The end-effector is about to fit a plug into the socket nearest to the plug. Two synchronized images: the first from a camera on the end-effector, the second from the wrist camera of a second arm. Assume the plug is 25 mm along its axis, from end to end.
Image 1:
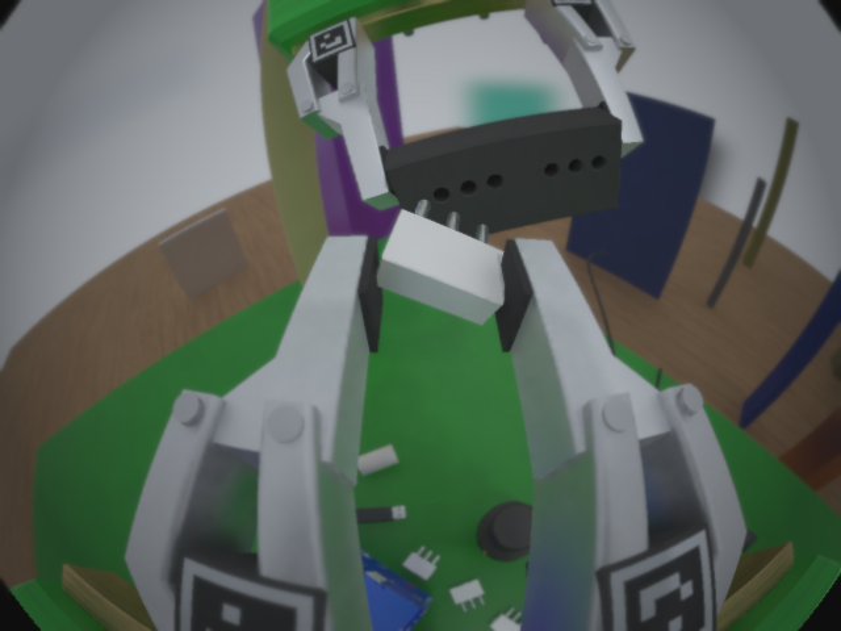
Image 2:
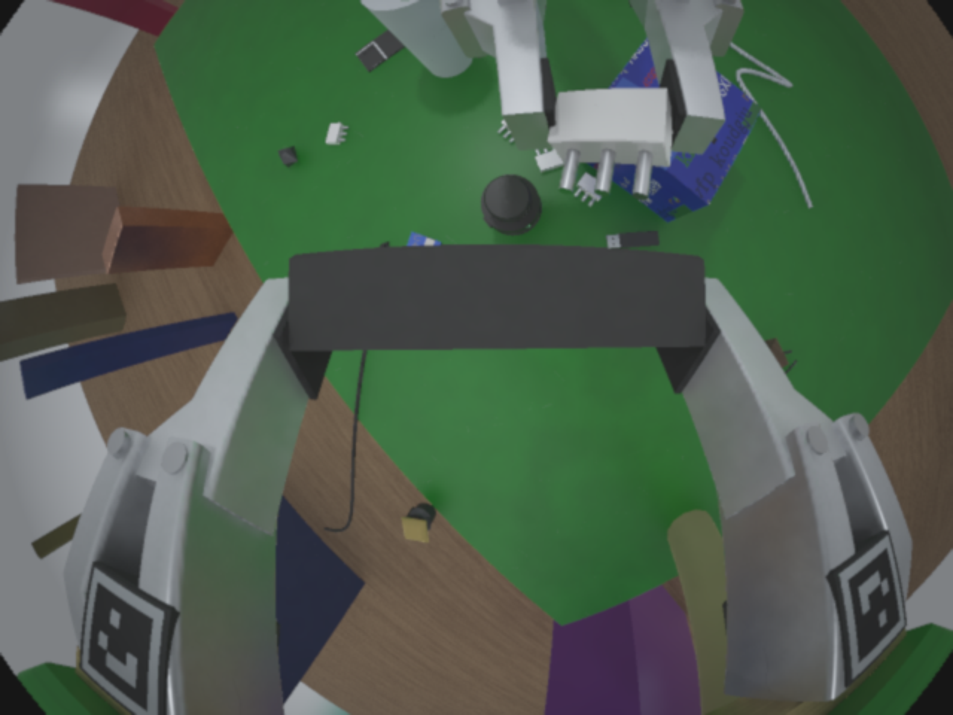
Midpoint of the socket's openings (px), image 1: (468, 188)
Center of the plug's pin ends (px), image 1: (454, 216)
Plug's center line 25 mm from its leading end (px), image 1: (436, 293)
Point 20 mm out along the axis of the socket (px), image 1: (481, 227)
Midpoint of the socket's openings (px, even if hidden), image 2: (576, 258)
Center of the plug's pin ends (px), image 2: (601, 193)
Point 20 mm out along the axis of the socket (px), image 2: (570, 163)
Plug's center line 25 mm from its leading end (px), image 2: (616, 101)
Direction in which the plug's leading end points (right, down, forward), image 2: [-0.25, 0.97, 0.05]
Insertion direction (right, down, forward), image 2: [0.01, 1.00, 0.08]
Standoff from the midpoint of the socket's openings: 13.7 mm
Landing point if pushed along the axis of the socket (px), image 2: (605, 259)
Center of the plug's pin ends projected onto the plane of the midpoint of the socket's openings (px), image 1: (448, 191)
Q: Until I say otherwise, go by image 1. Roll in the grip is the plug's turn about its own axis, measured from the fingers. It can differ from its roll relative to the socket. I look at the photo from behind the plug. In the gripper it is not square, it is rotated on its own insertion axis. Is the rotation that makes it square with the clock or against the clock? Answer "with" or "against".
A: against
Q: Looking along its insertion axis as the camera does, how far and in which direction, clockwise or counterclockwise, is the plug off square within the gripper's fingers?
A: It's 18° clockwise off square in the fingers.
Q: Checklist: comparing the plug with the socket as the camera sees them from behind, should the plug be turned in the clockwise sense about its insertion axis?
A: No
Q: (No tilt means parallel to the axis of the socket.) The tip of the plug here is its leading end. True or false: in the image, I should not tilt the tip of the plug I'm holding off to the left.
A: False
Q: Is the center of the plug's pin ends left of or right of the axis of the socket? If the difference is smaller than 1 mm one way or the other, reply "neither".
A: Left
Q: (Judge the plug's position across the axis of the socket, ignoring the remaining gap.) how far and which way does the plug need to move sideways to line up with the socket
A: 5.8 mm right
